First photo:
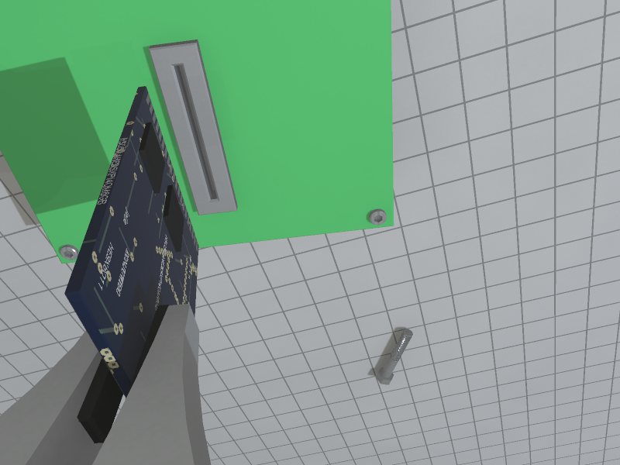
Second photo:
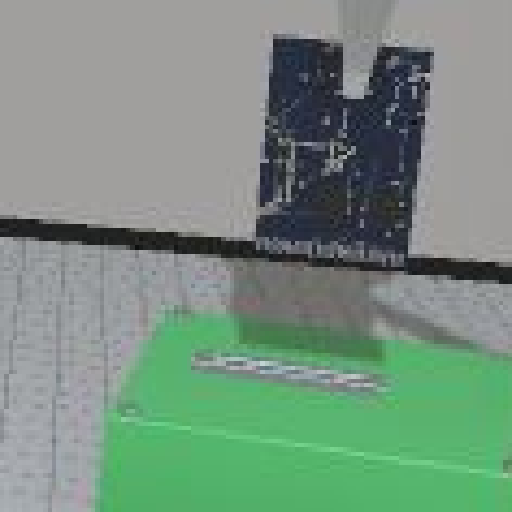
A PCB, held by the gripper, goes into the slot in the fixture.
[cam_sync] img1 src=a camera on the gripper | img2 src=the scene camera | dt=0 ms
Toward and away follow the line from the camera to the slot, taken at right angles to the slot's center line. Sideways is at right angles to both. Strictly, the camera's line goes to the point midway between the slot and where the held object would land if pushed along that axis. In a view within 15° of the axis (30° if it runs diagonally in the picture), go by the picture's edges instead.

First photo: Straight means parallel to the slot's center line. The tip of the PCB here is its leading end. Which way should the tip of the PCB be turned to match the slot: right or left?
Right

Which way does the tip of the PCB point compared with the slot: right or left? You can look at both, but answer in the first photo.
Left

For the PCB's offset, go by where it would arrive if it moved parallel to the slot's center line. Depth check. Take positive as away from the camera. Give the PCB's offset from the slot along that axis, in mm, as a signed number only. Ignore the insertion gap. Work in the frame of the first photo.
-6.4

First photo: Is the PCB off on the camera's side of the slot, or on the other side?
the camera's side
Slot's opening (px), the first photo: (197, 139)
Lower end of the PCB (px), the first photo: (171, 174)
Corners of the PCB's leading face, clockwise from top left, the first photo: (138, 87), (146, 86), (198, 244), (192, 245)
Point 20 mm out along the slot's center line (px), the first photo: (186, 174)
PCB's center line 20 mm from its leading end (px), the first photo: (164, 226)
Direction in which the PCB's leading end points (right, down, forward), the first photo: [-0.14, -0.59, 0.79]
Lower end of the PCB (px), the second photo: (329, 257)
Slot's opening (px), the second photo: (289, 367)
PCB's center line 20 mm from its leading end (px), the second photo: (337, 188)
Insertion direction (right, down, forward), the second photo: [-0.10, 0.97, 0.23]
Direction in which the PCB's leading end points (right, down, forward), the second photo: [-0.06, 0.94, 0.33]
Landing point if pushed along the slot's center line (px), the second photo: (314, 372)
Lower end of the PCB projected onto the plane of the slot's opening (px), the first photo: (193, 115)

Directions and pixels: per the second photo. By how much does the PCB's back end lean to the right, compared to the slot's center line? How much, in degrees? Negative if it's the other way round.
-1.2
